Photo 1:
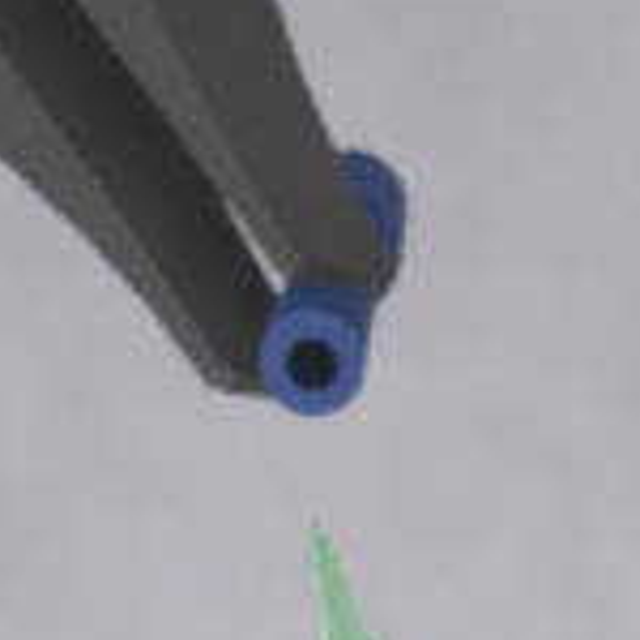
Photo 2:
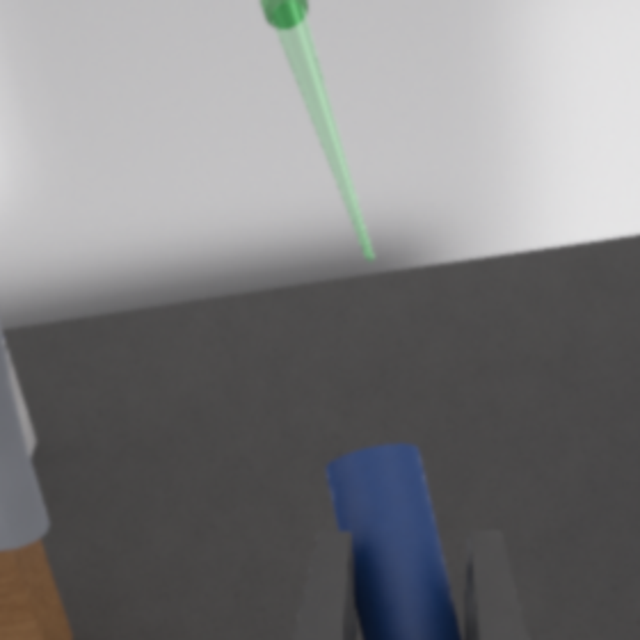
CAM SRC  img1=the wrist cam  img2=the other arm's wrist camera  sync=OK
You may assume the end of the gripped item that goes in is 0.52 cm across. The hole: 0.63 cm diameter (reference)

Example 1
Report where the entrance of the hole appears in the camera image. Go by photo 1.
(312,364)
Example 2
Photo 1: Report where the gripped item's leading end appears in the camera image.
(314,522)
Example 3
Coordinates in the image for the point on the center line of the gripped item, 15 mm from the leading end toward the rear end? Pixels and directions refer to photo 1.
(329,576)
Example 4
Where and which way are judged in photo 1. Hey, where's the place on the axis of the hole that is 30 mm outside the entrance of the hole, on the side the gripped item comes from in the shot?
(291,446)
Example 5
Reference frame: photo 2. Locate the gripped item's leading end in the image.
(370,259)
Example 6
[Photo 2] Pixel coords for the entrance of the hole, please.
(372,459)
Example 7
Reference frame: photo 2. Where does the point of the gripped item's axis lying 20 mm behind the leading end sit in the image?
(332,145)
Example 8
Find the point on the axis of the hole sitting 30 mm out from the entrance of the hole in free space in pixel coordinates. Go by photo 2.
(324,245)
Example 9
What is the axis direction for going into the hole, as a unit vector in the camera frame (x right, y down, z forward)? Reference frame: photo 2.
[0.22, 0.96, -0.15]
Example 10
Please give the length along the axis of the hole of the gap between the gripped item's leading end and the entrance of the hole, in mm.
30
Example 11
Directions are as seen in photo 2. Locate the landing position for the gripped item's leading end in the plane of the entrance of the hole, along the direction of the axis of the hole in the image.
(416,461)
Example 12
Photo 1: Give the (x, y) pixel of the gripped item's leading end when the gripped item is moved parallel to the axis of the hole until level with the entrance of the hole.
(332,434)
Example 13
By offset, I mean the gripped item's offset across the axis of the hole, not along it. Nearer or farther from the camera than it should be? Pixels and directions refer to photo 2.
farther
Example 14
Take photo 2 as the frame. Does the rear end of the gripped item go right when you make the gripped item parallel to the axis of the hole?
yes
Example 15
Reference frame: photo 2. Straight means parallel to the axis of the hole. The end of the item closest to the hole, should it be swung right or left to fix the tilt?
It should be swung left.
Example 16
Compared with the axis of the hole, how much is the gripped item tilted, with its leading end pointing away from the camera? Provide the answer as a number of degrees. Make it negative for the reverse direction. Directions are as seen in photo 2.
-8.1
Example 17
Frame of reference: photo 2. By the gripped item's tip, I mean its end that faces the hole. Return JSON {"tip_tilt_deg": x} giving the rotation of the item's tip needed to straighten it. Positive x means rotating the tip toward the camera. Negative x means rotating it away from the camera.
{"tip_tilt_deg": -8.1}
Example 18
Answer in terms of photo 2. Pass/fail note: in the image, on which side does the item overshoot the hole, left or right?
Right
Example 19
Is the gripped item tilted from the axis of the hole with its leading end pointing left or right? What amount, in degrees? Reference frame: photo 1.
9.2° left
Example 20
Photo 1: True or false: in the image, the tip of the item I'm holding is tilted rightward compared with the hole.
False
